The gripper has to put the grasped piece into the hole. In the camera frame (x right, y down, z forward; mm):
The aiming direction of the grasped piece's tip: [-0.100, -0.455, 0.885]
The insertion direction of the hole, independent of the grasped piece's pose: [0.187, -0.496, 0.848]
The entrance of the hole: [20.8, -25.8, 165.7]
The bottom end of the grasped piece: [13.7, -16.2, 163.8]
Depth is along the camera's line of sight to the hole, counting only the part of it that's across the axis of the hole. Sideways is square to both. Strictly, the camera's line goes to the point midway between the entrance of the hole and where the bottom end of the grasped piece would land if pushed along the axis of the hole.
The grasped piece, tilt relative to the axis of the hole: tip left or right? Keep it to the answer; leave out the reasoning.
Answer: left

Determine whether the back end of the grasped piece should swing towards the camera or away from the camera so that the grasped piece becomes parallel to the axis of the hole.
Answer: away

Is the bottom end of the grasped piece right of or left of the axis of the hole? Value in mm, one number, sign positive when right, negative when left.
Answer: -4.4

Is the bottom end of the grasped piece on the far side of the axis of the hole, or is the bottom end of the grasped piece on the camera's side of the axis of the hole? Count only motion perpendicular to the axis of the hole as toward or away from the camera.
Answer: far side
